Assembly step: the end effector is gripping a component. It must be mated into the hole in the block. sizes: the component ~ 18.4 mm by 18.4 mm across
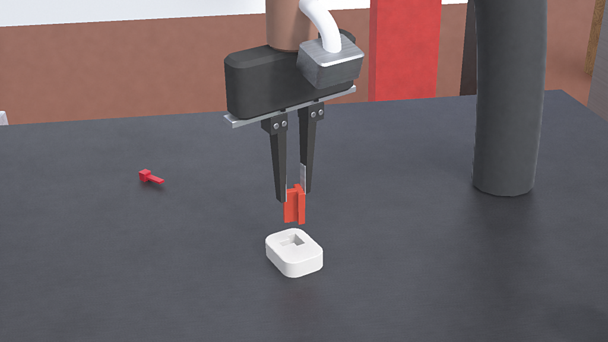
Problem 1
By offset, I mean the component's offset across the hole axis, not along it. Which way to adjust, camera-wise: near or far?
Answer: Near.
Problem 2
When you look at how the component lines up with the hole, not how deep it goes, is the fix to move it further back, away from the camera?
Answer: No
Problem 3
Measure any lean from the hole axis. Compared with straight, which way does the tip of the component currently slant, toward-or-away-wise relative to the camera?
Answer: Away from the camera
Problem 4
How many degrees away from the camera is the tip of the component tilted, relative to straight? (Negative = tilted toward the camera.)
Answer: 5.4°
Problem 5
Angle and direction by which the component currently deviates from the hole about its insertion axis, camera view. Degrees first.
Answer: 13.4° clockwise
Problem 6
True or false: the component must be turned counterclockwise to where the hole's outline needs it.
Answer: True
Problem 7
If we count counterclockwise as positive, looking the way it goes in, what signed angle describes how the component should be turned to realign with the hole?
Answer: 13.4°
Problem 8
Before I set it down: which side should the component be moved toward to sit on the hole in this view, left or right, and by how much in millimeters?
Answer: Left, 3.4 millimeters
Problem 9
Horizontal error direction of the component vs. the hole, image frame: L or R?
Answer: R
